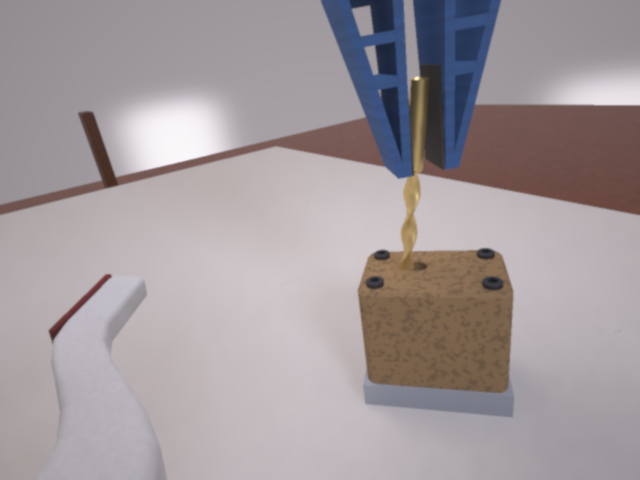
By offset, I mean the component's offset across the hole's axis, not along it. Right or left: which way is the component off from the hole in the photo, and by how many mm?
Left, 3.7 mm
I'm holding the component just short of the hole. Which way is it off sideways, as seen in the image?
Left.
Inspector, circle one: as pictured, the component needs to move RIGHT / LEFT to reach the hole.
Right
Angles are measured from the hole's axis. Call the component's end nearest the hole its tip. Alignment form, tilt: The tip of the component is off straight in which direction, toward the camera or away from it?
The tip is off straight by 4° toward the camera.
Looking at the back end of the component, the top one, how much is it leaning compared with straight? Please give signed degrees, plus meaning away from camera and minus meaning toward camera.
+4°
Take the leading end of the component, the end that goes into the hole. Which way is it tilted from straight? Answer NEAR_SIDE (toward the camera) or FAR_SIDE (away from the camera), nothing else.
NEAR_SIDE
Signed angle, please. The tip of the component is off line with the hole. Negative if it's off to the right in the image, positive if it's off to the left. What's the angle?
7°
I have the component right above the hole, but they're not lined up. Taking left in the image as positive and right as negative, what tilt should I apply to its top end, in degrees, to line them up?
7°
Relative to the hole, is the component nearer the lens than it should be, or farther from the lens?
Nearer
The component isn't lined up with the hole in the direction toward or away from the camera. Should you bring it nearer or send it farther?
Farther
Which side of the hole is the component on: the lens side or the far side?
the lens side
